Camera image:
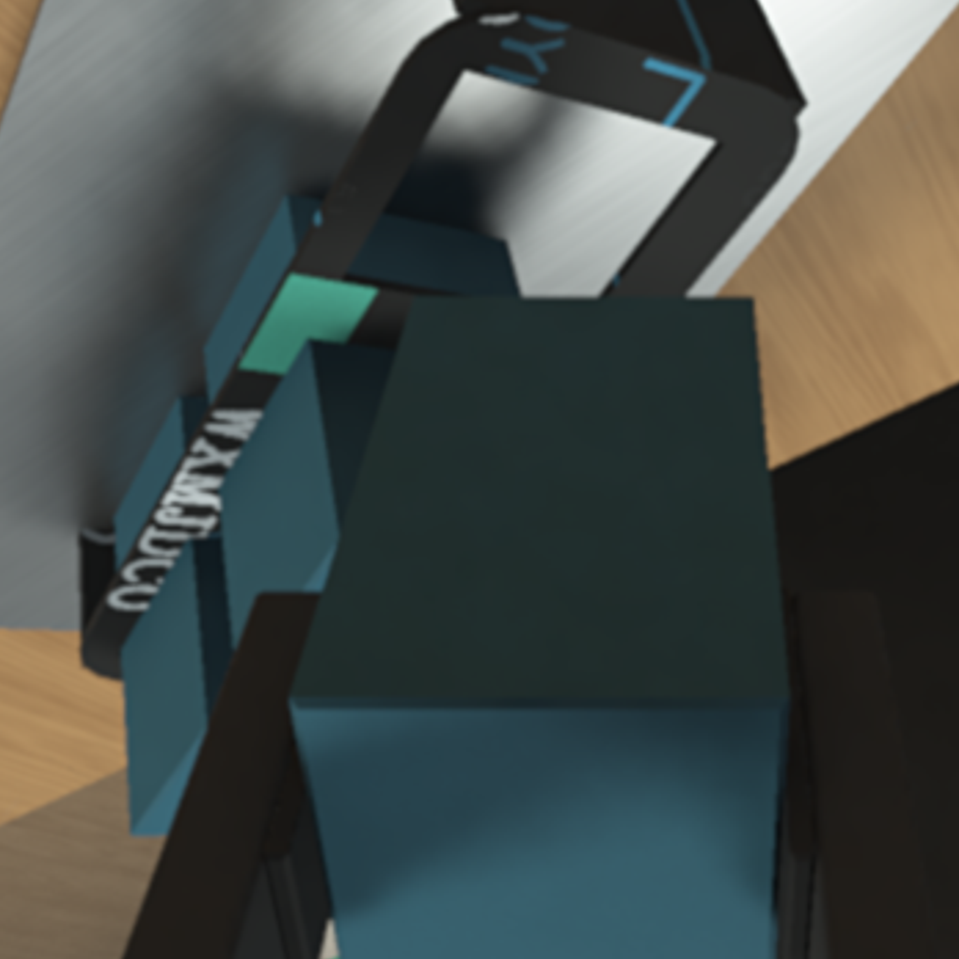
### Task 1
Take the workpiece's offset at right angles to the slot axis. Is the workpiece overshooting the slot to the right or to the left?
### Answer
left

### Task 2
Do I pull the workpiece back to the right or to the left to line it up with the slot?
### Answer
right

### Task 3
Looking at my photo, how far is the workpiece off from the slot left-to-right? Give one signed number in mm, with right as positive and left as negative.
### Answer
-0.7 mm

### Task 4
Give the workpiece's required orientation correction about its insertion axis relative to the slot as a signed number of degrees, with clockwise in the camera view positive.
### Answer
30°

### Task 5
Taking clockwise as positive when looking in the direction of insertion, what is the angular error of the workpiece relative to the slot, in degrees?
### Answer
-30°

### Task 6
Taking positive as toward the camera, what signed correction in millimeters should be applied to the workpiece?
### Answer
-1.4 mm

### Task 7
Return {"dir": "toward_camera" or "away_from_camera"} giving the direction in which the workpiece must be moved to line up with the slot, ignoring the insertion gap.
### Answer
{"dir": "away_from_camera"}

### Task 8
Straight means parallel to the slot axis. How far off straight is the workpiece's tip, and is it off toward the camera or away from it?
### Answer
24°, away from the camera

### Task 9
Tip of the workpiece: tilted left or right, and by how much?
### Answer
Right by 12°

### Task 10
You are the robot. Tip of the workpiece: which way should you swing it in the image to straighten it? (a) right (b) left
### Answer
b

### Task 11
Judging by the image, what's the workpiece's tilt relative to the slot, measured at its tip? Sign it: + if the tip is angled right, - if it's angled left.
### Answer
12°
